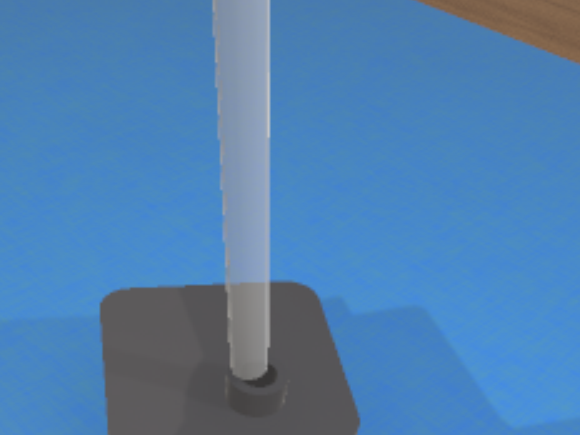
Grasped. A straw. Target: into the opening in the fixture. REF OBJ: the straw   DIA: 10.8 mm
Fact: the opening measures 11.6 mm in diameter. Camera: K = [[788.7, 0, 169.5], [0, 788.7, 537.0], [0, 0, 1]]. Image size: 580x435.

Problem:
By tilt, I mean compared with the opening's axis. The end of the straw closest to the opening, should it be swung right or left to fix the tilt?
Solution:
It should be swung left.
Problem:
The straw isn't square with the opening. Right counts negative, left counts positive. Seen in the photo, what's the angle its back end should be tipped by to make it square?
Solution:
-6°
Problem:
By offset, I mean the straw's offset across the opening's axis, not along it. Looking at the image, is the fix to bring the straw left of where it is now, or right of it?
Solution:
The fix is to bring it right.
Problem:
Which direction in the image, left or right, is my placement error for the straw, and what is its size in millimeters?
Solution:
Left, 2.8 mm
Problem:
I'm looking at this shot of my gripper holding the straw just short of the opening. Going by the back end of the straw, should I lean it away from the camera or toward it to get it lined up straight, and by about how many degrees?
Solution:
Away from the camera, 5°
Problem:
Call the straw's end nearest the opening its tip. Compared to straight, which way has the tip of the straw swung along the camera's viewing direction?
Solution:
Away from the camera
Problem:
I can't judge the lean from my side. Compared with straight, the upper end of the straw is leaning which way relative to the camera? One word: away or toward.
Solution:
toward
